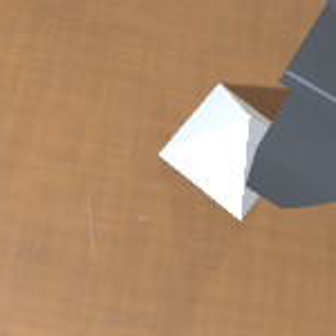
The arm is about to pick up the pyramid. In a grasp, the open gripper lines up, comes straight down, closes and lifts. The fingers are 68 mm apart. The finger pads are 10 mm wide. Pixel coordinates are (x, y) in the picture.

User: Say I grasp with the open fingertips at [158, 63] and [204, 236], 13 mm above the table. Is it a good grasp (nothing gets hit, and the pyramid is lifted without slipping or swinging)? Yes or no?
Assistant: No
